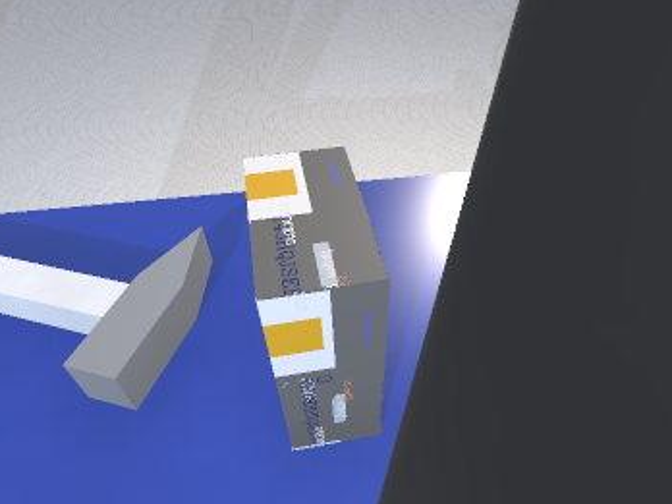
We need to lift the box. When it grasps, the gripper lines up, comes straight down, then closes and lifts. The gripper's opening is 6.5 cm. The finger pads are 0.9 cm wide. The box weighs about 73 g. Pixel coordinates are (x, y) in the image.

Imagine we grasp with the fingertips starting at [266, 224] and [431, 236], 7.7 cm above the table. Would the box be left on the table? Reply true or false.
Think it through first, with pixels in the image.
Way in: a finger hits the box at [258, 172].
Answer: true
